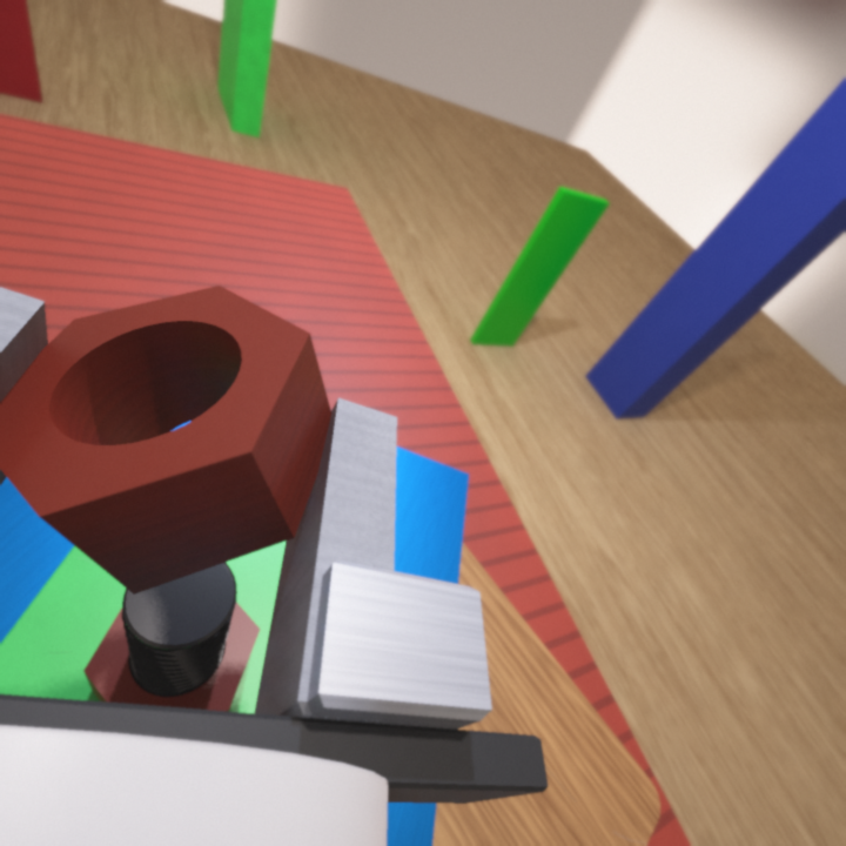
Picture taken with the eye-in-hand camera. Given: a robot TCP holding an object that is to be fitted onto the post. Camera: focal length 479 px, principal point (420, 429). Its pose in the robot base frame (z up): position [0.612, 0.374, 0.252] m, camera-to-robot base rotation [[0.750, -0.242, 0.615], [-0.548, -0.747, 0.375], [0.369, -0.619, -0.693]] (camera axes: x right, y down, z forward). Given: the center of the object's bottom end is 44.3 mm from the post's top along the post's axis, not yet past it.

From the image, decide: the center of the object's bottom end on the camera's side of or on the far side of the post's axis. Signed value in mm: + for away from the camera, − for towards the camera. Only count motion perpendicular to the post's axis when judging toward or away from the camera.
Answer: 4.3
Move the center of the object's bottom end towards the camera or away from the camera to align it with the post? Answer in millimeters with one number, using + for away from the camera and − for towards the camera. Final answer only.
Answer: -4.3
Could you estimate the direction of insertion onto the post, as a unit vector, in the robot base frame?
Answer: [0.00, 0.00, -1.00]
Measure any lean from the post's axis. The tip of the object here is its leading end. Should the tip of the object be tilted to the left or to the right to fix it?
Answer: The tip should be tilted to the left.
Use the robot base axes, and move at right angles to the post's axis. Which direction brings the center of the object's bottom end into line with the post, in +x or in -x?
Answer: -x
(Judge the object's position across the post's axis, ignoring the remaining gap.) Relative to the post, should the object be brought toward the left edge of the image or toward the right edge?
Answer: It should be brought toward the left edge.
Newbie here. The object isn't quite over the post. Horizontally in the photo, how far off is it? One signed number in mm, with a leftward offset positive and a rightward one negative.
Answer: -2.3 mm
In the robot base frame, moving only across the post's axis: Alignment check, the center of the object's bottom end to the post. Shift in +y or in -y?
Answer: -y
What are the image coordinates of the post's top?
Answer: (182, 593)
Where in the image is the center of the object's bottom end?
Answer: (206, 466)
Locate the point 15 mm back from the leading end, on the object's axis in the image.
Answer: (167, 403)
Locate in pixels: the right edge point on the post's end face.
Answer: (234, 590)
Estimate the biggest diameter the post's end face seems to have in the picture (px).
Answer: 112
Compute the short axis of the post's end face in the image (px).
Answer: 92
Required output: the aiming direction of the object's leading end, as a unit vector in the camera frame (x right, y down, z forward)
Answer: [0.05, 0.66, 0.75]
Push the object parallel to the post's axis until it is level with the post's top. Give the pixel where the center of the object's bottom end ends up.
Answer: (195, 575)
